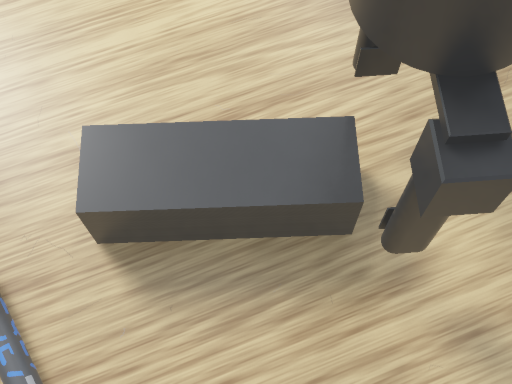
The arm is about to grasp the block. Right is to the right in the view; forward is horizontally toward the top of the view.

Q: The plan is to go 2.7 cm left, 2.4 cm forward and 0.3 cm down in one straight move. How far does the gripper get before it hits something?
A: About 1.8 cm
